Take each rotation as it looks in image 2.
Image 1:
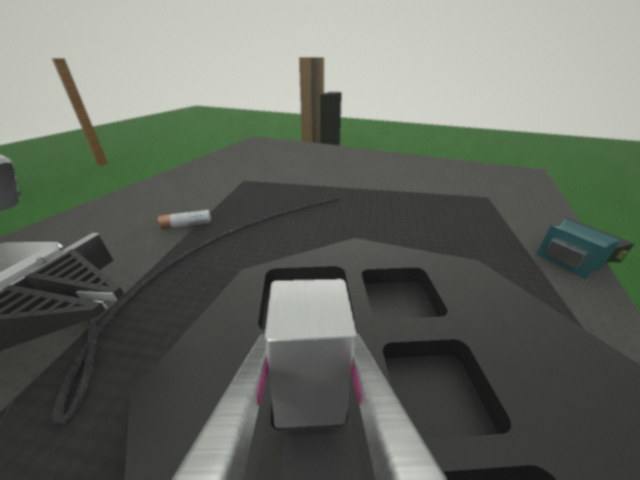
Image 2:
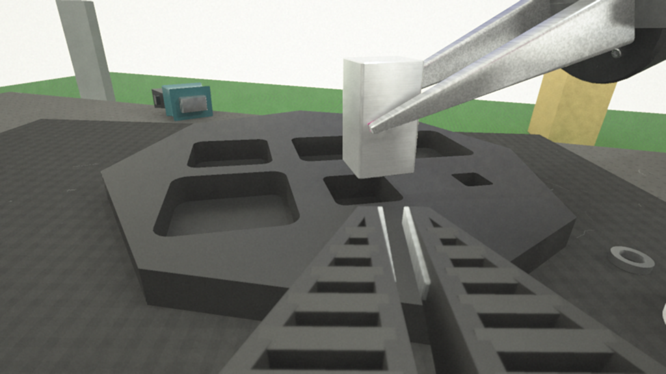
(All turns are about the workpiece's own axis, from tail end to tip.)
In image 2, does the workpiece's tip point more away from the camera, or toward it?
away

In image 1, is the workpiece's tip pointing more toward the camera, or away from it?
away

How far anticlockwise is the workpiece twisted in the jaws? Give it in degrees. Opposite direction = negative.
+2

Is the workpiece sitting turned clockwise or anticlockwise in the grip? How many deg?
anticlockwise, 2 degrees
